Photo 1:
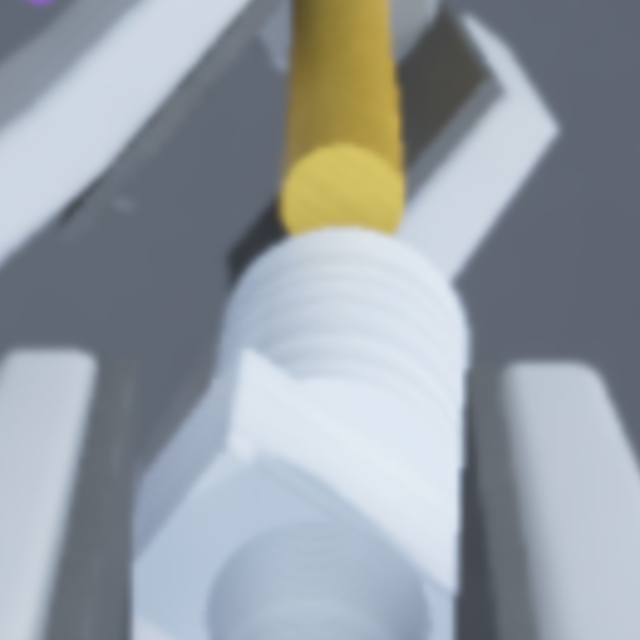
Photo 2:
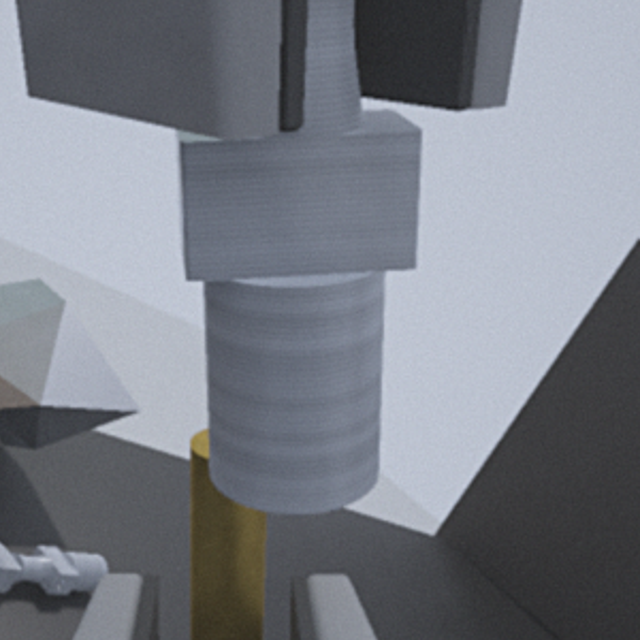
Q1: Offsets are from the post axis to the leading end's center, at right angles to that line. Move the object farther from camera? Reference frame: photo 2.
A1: Yes
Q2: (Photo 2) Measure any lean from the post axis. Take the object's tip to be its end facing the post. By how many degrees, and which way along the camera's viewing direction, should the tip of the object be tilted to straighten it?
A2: 2° toward the camera
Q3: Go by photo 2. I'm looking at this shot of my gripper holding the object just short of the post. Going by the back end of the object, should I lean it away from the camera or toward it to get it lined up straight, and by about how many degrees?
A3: Away from the camera, 2°
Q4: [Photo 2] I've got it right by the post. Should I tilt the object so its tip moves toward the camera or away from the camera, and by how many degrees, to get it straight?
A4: Tip toward the camera, 2°
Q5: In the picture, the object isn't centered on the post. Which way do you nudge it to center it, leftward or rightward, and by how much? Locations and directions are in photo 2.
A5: Leftward, 5.5 mm
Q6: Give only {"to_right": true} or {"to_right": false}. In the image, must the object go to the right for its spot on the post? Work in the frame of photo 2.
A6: {"to_right": false}
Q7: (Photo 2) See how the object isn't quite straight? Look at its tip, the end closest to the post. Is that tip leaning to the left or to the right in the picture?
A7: Right
